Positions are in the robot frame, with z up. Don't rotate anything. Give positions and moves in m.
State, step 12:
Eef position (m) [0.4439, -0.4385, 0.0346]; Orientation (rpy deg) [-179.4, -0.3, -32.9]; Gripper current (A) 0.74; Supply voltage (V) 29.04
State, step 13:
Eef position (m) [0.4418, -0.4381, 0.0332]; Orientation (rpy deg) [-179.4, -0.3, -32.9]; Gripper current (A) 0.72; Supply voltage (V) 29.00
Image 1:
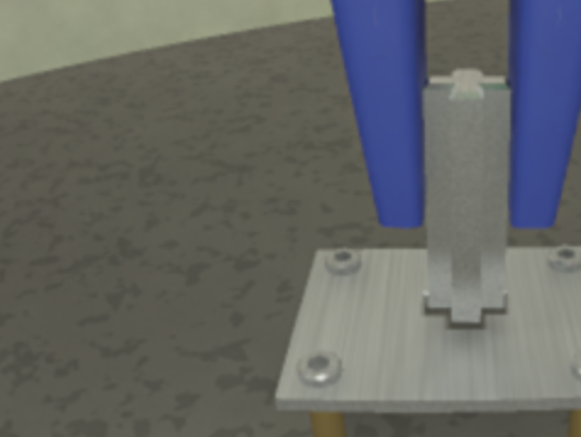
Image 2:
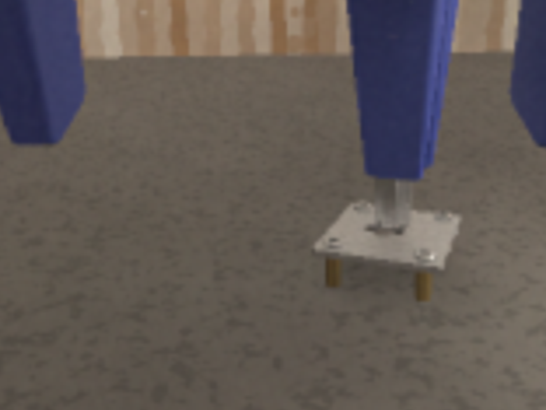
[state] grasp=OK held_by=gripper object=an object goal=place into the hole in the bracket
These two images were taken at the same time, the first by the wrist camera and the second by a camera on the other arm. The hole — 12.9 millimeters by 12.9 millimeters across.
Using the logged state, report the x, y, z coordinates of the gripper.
[0.4418, -0.4381, 0.0332]
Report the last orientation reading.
[-179.4, -0.3, -32.9]
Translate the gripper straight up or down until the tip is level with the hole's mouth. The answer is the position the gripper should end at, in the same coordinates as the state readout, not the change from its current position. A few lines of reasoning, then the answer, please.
Now at [0.4418, -0.4381, 0.0332]
Move by [0.0000, 0.0000, -0.0019]
x: 0.4418 + 0.0000 = 0.4418
y: -0.4381 + 0.0000 = -0.4381
z: 0.0332 - 0.0019 = 0.0313
Answer: [0.4418, -0.4381, 0.0313]
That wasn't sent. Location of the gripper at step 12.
[0.4439, -0.4385, 0.0346]
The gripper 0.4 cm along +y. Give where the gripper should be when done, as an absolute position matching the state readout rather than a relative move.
[0.4418, -0.4341, 0.0332]
